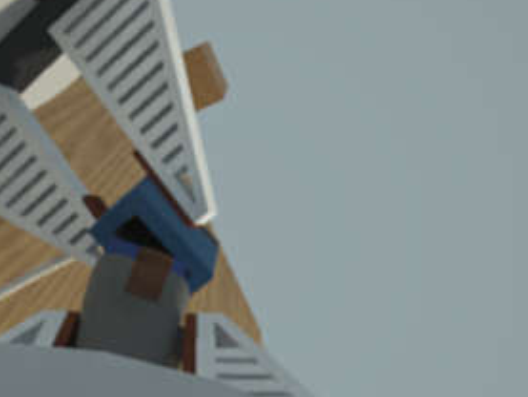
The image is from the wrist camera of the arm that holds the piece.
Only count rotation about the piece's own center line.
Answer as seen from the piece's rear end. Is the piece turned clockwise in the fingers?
Yes

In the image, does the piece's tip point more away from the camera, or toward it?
Away
